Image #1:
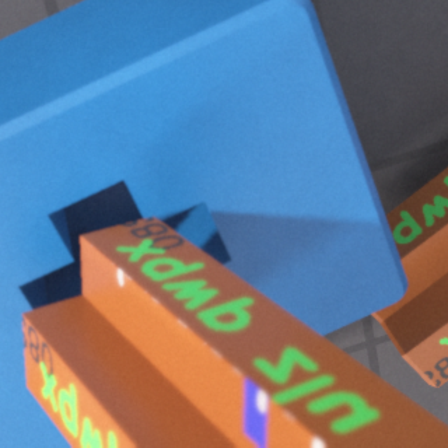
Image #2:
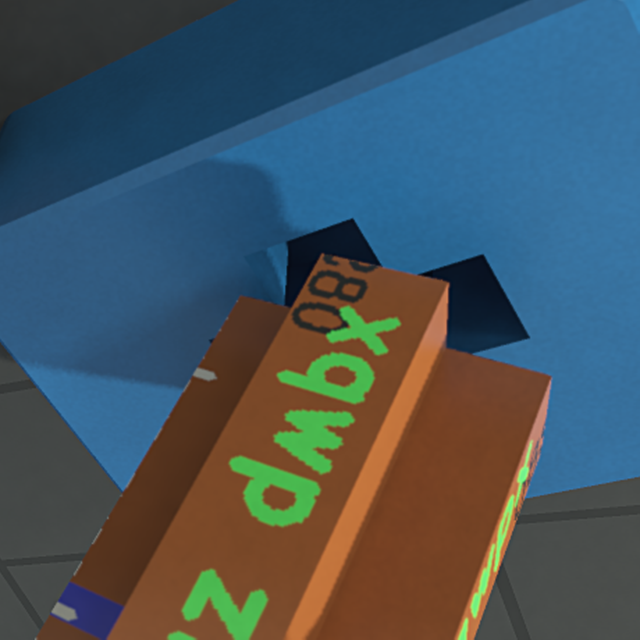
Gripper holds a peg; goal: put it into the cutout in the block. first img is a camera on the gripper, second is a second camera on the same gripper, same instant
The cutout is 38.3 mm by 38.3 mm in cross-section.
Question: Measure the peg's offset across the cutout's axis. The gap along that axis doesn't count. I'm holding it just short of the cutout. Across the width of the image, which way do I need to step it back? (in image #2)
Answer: To the left.
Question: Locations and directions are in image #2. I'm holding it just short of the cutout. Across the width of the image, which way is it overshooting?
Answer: To the right.
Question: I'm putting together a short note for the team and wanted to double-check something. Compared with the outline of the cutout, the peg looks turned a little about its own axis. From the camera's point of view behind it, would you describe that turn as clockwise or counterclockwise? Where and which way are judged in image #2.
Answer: Clockwise
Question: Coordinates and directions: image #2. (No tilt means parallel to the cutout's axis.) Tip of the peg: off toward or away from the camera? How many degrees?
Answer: Toward, 7.3°
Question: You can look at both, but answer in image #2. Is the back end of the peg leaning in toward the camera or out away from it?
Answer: away
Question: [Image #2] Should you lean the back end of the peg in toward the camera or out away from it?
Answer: toward
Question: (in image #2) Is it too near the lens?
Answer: Yes
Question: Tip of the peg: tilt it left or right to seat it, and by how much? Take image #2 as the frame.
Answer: Left by 19.8°
